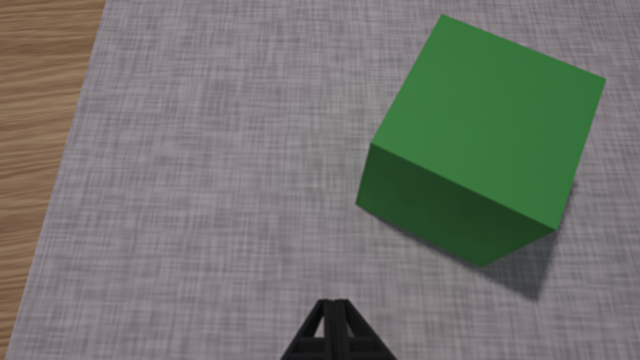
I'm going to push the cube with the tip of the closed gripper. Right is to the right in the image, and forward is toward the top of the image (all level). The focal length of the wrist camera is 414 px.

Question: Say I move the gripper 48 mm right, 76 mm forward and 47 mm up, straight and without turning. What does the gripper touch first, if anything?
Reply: The cube
